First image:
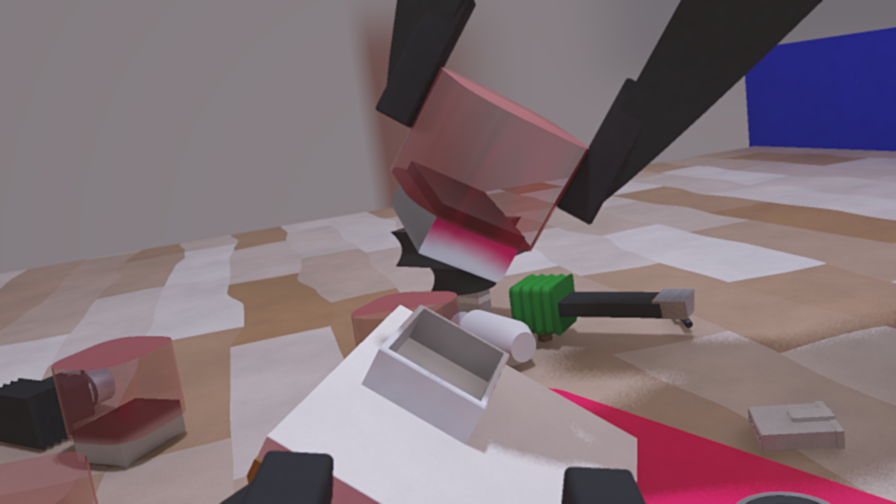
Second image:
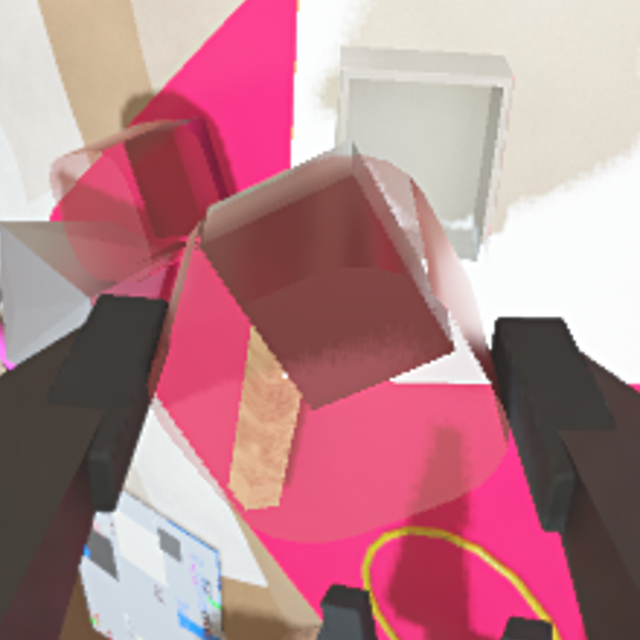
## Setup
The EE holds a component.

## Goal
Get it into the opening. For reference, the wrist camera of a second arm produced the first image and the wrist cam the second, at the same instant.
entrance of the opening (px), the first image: (450, 351)
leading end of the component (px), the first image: (442, 242)
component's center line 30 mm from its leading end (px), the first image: (498, 136)
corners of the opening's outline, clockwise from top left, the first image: (424, 308), (504, 353), (481, 401), (387, 348)
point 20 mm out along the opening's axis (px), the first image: (484, 286)
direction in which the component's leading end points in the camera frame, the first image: [-0.45, 0.85, 0.26]
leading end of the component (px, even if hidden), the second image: (331, 254)
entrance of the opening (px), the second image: (417, 175)
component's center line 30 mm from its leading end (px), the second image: (331, 379)
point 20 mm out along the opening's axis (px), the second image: (427, 235)
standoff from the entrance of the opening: 25.0 mm
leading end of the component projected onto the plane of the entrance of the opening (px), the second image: (332, 175)
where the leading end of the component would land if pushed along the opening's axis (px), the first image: (400, 324)

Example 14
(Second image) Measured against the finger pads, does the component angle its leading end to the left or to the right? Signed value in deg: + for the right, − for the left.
-1

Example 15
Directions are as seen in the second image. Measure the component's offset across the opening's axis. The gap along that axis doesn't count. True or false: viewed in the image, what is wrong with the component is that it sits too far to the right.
False

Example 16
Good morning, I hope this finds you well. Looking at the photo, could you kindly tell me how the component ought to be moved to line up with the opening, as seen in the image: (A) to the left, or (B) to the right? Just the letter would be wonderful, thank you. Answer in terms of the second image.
B

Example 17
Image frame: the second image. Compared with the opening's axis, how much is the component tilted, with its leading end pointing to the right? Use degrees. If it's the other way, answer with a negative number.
-1

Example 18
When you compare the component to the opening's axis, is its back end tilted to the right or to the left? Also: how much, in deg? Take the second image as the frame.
right, 1°

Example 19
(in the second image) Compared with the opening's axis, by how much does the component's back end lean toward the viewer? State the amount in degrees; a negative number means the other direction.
2

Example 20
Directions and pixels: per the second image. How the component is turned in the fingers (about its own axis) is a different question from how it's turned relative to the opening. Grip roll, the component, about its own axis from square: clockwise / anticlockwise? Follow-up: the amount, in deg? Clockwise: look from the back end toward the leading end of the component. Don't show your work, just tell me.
anticlockwise, 31°

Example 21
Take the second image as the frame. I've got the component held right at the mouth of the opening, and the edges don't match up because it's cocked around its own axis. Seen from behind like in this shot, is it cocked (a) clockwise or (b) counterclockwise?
b

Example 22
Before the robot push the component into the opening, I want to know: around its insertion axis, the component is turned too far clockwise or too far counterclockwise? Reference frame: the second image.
Too far counterclockwise

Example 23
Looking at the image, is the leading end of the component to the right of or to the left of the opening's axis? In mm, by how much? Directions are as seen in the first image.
left, 14.7 mm

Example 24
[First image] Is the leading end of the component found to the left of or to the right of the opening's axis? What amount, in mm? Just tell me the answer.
left, 14.7 mm
